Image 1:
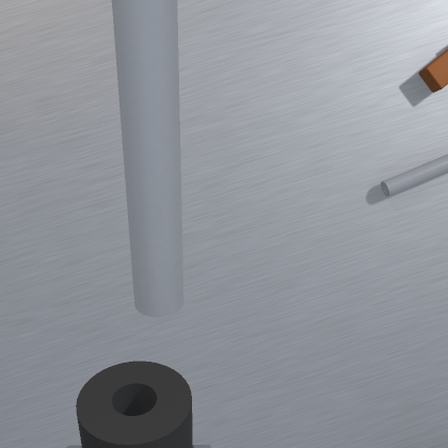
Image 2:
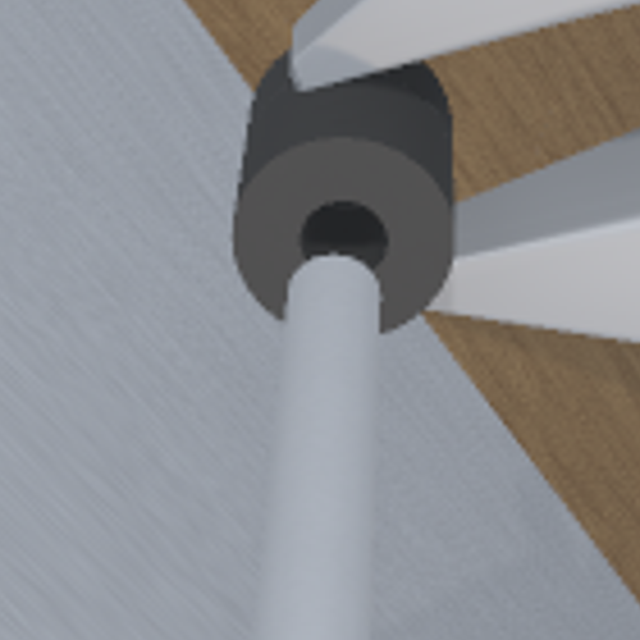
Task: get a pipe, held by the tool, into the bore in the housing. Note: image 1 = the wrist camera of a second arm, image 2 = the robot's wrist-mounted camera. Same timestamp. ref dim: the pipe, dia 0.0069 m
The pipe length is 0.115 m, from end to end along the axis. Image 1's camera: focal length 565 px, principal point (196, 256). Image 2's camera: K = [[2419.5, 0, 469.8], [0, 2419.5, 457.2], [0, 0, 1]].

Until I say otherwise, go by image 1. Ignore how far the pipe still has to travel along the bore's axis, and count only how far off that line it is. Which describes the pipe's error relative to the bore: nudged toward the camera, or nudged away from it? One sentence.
It's nudged toward the camera.

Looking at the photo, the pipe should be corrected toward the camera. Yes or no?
No

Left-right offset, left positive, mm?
-4.6 mm

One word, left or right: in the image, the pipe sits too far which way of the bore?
right

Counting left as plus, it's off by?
-4.6 mm
